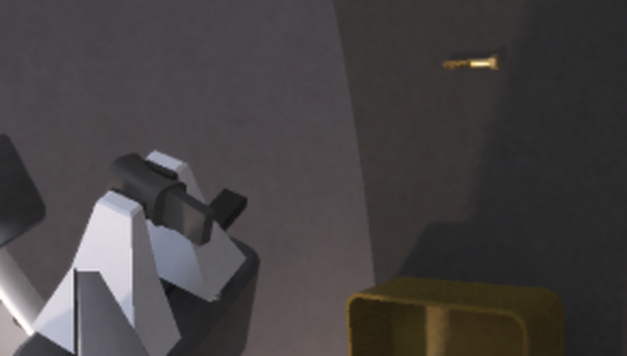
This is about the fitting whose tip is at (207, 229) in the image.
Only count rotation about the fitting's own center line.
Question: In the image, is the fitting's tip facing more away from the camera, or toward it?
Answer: toward

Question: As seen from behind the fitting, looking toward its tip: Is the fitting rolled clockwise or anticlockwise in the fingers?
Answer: anticlockwise

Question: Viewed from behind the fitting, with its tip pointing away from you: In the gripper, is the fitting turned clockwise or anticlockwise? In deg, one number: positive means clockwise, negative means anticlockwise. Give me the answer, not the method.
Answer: -11
